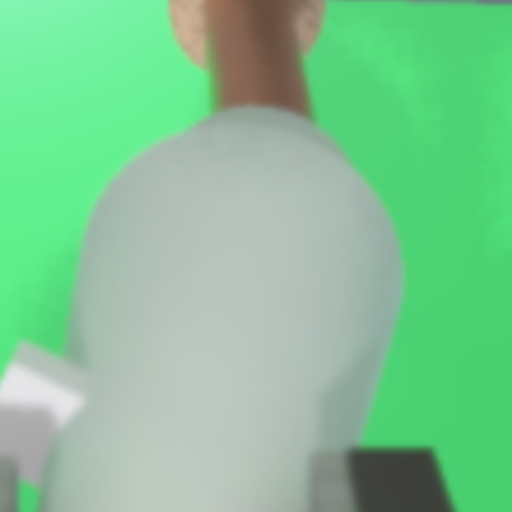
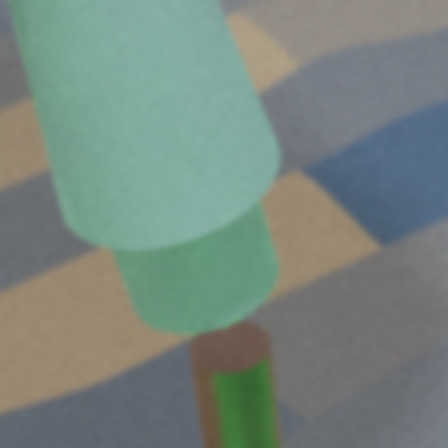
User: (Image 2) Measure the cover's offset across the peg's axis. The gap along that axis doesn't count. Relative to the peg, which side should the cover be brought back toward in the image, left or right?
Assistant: Right
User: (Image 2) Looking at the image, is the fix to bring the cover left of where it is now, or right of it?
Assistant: The fix is to bring it right.
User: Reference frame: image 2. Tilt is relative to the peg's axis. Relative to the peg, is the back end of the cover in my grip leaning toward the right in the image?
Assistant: No
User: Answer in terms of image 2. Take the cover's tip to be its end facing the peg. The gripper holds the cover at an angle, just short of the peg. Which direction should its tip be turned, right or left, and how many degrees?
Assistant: Left, 9 degrees
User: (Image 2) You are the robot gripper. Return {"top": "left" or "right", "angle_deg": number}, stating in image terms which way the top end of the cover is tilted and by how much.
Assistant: {"top": "left", "angle_deg": 9}
